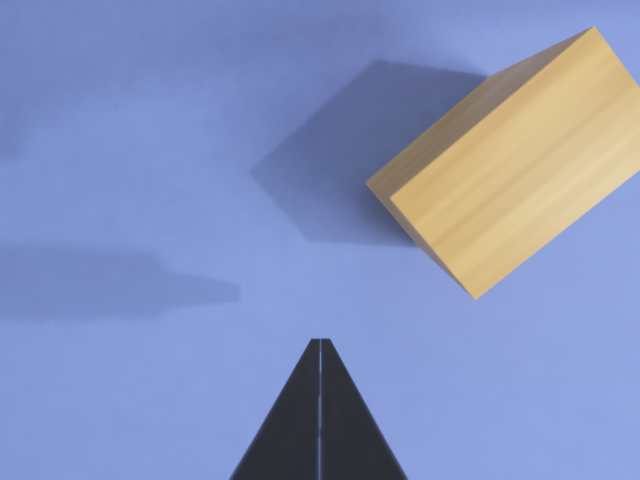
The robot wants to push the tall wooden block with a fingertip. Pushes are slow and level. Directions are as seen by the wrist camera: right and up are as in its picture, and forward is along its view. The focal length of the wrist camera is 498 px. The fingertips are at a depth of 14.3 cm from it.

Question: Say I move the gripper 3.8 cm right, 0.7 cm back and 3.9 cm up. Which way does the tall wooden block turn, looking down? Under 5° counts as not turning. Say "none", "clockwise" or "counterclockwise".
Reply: none

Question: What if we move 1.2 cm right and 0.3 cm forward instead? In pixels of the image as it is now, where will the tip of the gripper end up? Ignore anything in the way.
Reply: (362, 346)

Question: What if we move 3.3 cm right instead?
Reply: (434, 348)

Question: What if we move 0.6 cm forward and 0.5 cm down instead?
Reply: (321, 360)

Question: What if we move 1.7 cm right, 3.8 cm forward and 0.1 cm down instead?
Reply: (366, 328)

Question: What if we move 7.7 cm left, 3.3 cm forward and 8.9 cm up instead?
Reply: (104, 76)

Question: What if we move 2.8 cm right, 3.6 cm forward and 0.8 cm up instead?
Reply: (399, 302)
